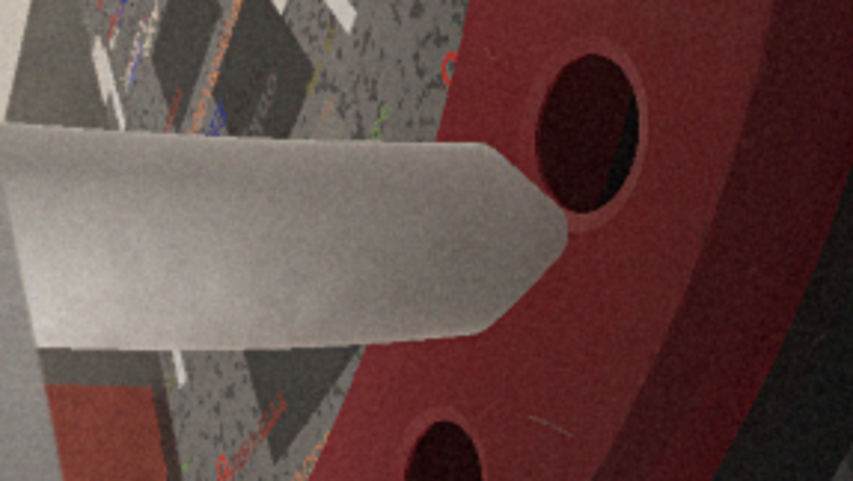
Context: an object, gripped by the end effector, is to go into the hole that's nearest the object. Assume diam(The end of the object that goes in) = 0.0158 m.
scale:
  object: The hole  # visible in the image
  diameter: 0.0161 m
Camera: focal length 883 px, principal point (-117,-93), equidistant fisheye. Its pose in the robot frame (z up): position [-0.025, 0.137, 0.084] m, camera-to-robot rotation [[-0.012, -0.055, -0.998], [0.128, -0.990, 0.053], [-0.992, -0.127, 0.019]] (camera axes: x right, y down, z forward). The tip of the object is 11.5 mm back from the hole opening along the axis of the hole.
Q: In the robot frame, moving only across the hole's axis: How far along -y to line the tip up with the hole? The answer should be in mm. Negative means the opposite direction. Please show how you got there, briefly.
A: Move toward the bottom of the picture ≈ -9.2 mm, along [0.21, -0.98, 0.00]
Move to the far side ≈ 8.2 mm, along [-0.98, -0.21, 0.00]
y: -9.2 × -0.98 + 8.2 × -0.21 = 7.3 mm
So: -7.3
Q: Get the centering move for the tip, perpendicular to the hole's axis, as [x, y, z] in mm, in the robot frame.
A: [-9.9, 7.3, 0.0]
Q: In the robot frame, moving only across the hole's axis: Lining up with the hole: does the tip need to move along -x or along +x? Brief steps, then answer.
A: Move toward the bottom of the picture ≈ -9.2 mm, along [0.21, -0.98, 0.00]
Move to the far side ≈ 8.2 mm, along [-0.98, -0.21, 0.00]
x: -9.2 × 0.21 + 8.2 × -0.98 = -10.0 mm
So: -x
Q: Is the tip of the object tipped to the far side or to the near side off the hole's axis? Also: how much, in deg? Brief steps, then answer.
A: If it were straight, the object would be seen about 46° from end-on
It's seen about 48° from end-on
Its rear end leans 48 - 46 = 2° to the far side, so its tip points to the near side
So: Near side, 2 degrees
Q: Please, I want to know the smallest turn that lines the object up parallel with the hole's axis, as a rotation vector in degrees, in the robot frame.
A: [-2, 2, 0]
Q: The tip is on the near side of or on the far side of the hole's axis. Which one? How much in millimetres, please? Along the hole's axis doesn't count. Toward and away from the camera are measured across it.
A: Near side, 8.2 mm
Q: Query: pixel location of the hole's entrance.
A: (579,133)
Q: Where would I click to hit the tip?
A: (549,233)
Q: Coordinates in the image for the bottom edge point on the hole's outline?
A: (575,213)
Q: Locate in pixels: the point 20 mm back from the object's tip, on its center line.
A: (361,243)
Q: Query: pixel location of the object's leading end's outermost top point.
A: (551,204)
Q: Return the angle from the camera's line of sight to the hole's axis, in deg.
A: 45 degrees
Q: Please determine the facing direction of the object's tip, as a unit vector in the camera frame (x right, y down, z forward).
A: [0.99, 0.10, -0.05]
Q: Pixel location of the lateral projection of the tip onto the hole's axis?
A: (499,131)
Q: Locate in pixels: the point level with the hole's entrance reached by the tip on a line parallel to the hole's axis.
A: (631,227)
